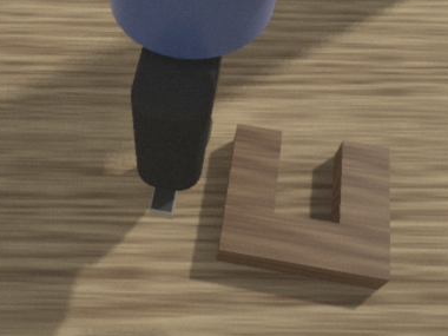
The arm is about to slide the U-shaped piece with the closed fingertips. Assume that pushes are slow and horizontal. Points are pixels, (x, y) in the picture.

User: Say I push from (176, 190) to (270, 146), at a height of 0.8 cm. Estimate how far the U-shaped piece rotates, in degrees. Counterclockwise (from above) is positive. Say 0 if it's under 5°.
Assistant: -29
